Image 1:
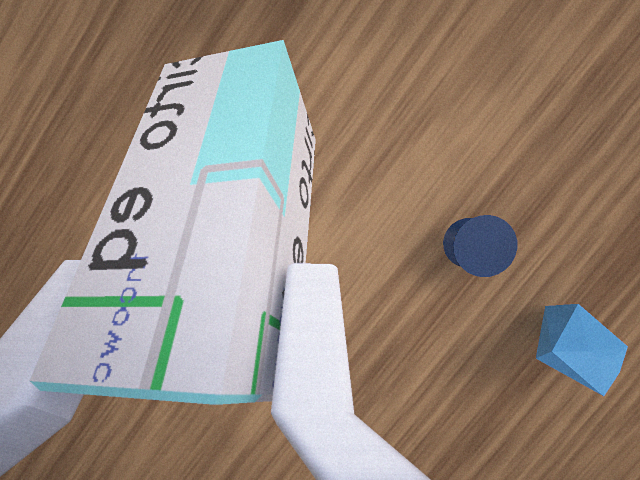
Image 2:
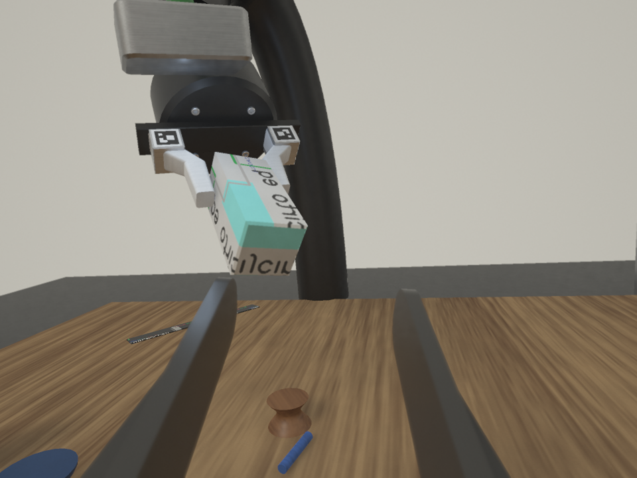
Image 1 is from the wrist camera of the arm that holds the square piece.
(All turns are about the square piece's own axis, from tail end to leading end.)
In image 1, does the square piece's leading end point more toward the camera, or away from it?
away

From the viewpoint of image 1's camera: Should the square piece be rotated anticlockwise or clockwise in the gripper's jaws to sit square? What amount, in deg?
clockwise, 12.1°

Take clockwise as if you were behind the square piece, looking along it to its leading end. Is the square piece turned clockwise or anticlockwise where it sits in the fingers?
anticlockwise

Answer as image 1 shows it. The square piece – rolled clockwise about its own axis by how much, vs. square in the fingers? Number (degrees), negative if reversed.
-12.1

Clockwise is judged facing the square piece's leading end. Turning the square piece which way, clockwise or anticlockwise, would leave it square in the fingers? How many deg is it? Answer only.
anticlockwise, 12.1°
